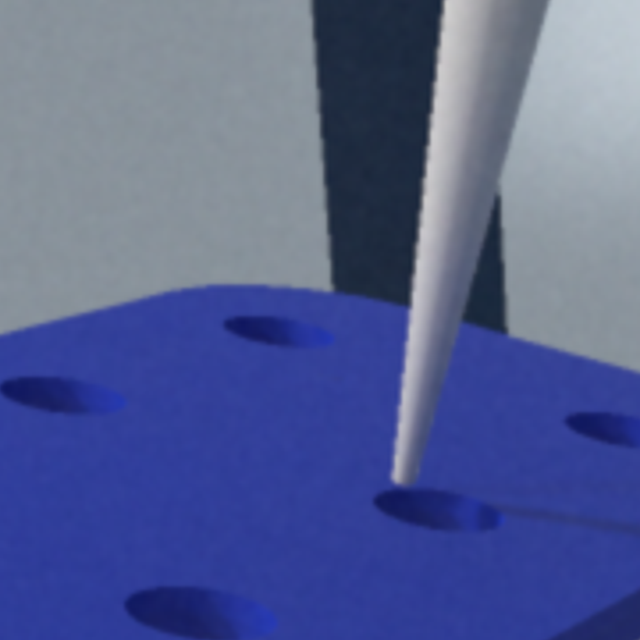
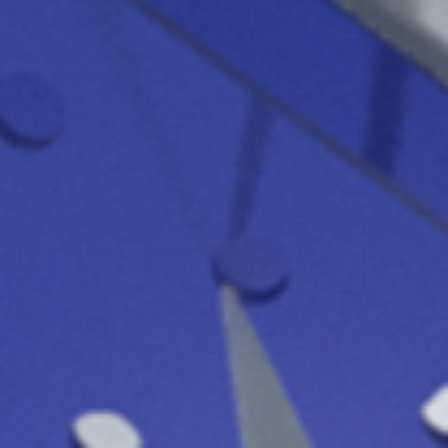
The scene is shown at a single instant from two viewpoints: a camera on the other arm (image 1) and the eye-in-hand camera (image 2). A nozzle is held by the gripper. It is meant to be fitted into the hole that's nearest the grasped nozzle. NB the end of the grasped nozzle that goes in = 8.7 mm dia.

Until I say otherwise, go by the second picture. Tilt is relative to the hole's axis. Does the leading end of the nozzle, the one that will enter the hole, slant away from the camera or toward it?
away
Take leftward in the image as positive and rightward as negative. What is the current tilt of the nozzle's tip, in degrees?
14°
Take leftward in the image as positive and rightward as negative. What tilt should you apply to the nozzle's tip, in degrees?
-14°
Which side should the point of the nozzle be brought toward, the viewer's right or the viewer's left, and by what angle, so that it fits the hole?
The viewer's right, 14°
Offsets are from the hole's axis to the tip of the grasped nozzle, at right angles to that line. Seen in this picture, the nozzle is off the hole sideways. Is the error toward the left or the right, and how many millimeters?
Toward the left, 2 mm
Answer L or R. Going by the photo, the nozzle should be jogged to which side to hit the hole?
R
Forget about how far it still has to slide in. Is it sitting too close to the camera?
No
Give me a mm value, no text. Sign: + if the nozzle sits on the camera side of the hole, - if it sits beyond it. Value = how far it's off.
-3
